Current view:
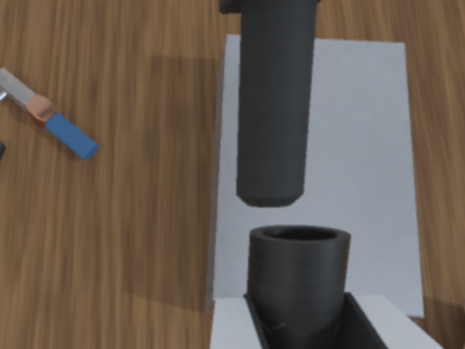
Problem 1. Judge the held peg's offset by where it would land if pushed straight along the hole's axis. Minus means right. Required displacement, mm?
-5 mm

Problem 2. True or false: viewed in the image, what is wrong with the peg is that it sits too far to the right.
False

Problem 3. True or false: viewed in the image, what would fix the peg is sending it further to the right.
True

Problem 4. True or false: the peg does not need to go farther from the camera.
False

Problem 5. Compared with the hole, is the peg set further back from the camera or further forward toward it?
Further forward

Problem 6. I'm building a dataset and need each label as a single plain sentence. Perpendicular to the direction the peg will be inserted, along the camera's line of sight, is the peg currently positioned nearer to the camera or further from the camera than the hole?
It is positioned nearer to the camera.
